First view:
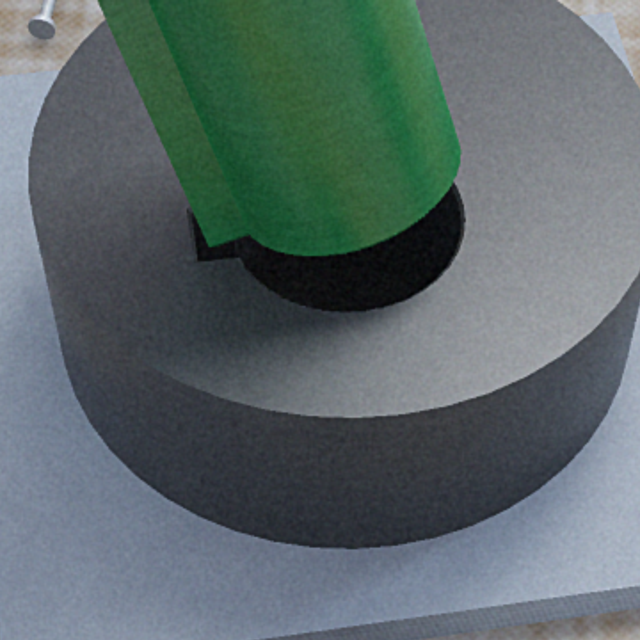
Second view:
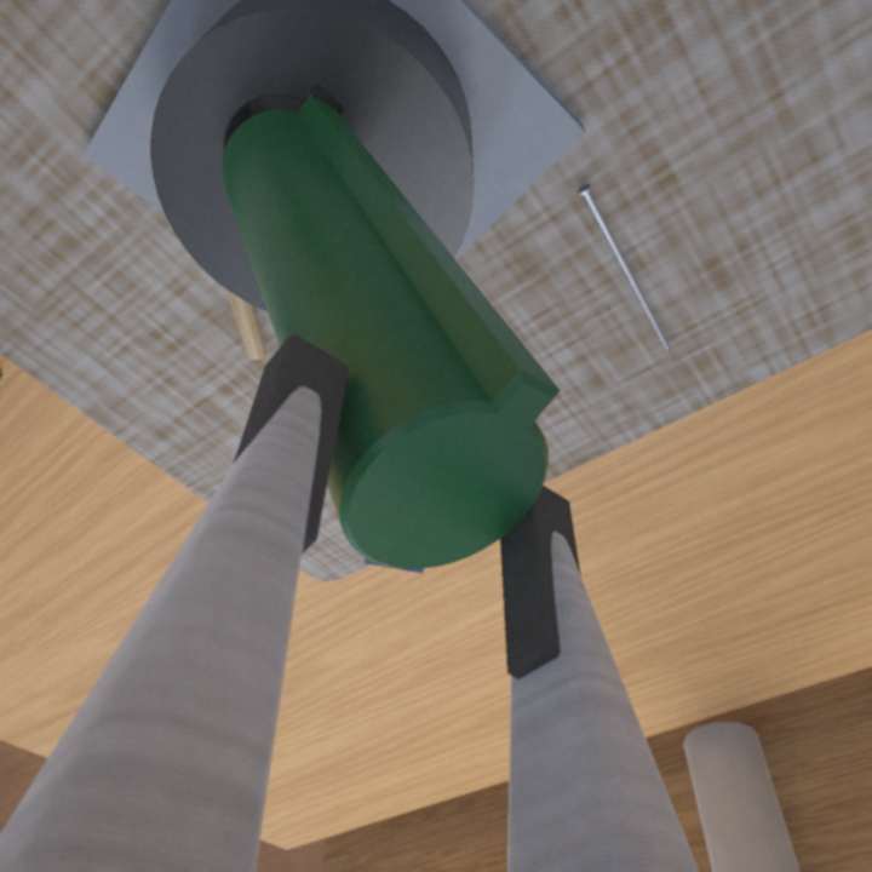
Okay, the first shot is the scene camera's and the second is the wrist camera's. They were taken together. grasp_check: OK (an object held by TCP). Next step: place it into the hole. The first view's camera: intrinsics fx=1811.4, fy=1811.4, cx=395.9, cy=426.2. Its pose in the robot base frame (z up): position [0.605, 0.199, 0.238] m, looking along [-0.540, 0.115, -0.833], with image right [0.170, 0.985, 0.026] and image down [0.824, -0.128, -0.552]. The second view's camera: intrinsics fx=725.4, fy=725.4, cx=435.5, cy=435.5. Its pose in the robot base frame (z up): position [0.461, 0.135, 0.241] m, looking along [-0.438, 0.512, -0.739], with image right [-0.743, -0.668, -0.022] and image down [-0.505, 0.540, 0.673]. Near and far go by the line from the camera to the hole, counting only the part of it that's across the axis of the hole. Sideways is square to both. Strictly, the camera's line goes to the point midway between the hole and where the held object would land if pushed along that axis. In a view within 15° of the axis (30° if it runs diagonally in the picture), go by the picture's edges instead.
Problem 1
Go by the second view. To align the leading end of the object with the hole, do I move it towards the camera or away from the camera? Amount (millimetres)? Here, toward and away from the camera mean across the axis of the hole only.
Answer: Towards, 1.0 mm
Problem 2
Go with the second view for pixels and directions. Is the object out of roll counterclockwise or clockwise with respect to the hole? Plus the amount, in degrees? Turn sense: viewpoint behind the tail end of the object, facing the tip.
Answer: Counterclockwise, 4°
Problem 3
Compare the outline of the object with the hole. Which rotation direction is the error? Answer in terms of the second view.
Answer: Counterclockwise
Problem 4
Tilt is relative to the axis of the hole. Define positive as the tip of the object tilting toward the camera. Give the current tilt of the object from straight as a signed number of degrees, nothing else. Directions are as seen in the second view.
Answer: -12
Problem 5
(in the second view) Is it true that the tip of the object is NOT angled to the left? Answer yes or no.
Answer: no
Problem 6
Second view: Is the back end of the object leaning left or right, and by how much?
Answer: Right, 17°
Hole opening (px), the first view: (346, 217)
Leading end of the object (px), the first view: (351, 184)
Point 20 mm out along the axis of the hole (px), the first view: (346, 118)
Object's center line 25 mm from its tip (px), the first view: (295, 33)
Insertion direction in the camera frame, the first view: [-0.03, 0.55, 0.83]
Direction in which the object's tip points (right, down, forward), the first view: [0.27, 0.68, 0.68]
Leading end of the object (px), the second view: (281, 170)
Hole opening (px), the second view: (284, 157)
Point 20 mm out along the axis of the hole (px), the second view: (270, 188)
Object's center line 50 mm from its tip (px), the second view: (322, 249)
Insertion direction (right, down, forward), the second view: [0.02, -0.67, 0.74]
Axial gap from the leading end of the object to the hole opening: 5.8 mm
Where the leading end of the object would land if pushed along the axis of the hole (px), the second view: (285, 162)
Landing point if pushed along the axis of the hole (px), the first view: (350, 211)
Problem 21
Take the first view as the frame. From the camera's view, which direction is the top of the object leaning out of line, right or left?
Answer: Left
